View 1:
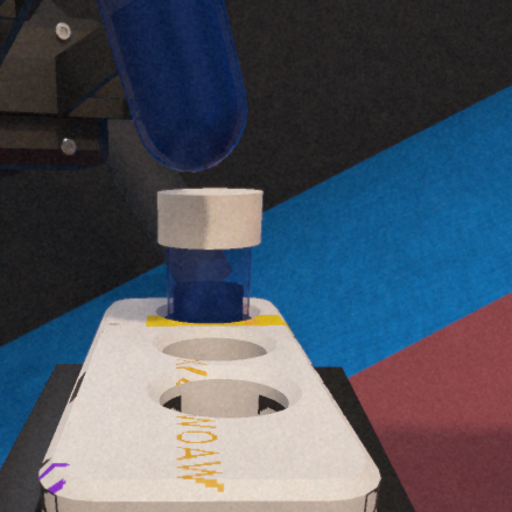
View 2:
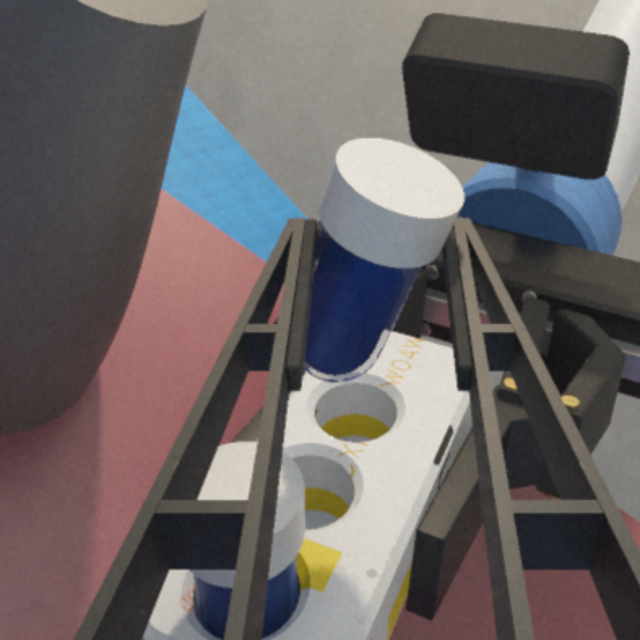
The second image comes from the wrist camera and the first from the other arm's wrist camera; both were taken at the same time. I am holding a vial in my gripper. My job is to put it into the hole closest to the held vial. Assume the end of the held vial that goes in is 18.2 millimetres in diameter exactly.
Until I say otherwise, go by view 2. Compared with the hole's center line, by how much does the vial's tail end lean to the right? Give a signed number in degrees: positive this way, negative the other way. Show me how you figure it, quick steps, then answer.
Leading end at (323, 365)
30 mm back along its center line: (372, 245)
If it were straight, that would be at (323, 231)
The difference has a component of 48.8 px to the right
At about 5.81 px/mm, that's 48.8 / 5.81 = 8.4 mm
Its tail end leans asin(8.4 / 30) = 16° that way, so its leading end points to the left
Answer: 16
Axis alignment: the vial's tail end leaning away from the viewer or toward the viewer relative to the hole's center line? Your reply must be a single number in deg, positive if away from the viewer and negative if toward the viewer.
-5
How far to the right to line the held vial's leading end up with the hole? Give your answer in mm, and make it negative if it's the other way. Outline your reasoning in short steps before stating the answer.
Leading end at (323, 365), hole at (307, 484)
Gap along the axis ≈ 30.6 mm
Pushed straight in, it lands at (323, 477)
Its miss has a component of 16.0 px to the right
Scale that way ≈ 4.78 px/mm
Offset = 16.0 / 4.78 = 3.3 mm
Answer: -3.3
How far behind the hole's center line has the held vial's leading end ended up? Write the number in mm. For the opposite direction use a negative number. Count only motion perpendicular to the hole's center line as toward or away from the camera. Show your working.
View 2: leading end at (323, 365), hole at (307, 484)
View 1: leading end at (205, 168), hole at (214, 342)
Let g be the gap along the axis, d the offset away from view 2's camera, and s the offset to the right in view 2
s ≈ 3.3 mm
In view 2 it looks 21.5 mm out along the axis: 0.66 g + 0.75 d - 0.01 s = 21.5
In view 1 it looks 28.5 mm out along the axis: 0.96 g - 0.24 d - 0.14 s = 28.5
Solving: g = 30.6 mm, d = 1.8 mm
Answer: 1.8
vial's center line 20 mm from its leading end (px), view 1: (169, 34)
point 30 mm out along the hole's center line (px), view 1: (217, 171)
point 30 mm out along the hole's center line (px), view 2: (306, 374)
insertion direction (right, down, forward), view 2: [-0.03, 0.86, 0.51]
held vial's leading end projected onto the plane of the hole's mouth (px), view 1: (203, 346)
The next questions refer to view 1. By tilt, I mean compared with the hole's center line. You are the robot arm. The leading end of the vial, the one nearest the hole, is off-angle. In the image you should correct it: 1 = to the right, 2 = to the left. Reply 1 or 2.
2
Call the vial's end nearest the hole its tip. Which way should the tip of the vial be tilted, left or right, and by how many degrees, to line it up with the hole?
Left, 17 degrees
